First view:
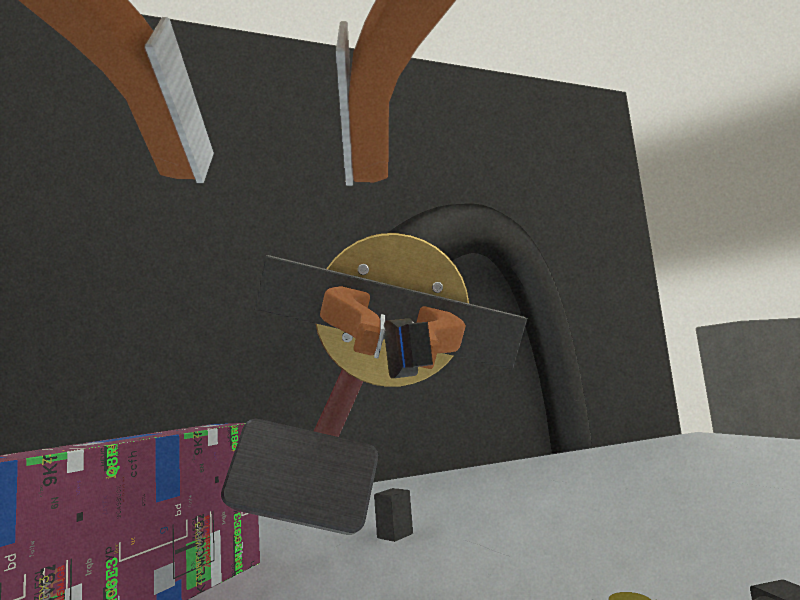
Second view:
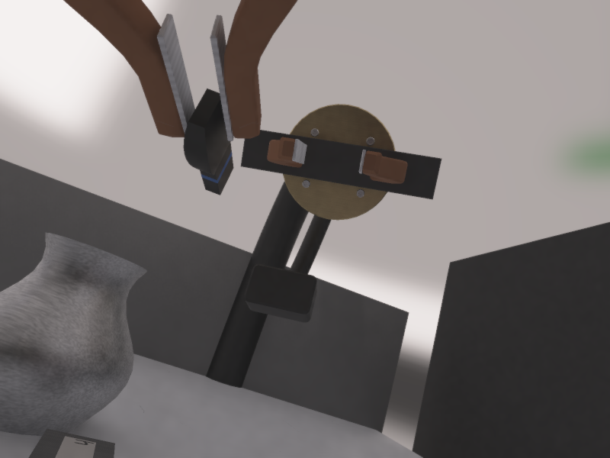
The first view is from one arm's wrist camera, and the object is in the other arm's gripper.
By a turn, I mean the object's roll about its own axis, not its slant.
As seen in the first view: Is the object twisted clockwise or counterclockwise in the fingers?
Counterclockwise
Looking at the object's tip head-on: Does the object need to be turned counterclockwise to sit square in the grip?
No
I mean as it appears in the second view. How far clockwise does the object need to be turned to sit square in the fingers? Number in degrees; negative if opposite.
-20
